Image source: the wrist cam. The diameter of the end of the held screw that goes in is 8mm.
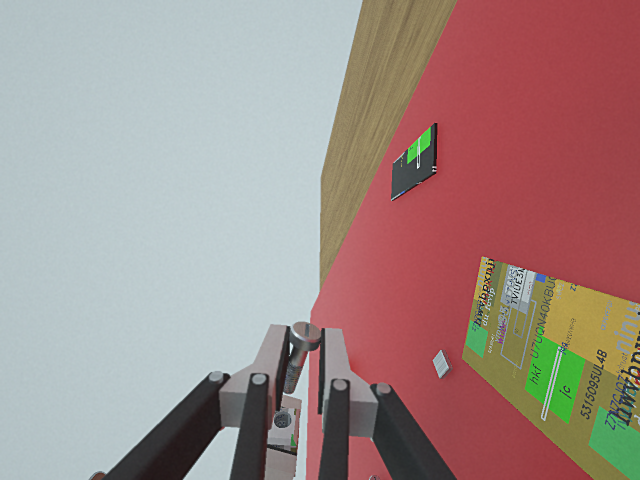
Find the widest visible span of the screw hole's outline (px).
18 px

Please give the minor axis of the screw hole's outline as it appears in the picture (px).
16 px

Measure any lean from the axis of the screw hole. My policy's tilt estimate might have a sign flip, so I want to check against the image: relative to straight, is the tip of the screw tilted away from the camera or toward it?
The tip is tilted toward the camera.

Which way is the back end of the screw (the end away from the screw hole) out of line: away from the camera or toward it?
Away from the camera

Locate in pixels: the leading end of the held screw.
(287, 388)

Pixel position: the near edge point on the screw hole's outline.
(282, 428)

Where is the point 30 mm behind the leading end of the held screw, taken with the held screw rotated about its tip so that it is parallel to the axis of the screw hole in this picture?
(288, 337)

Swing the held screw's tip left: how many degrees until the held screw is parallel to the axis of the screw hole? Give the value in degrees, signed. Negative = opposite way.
-15

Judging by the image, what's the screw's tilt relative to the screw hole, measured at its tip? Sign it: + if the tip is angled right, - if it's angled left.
-15°

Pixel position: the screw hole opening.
(282, 419)

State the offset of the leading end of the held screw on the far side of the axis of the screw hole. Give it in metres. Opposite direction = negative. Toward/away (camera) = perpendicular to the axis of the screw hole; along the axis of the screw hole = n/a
-0.0034

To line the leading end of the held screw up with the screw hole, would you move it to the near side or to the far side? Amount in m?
Far side, 0.0034 m

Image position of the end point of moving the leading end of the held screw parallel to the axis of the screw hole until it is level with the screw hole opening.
(286, 425)
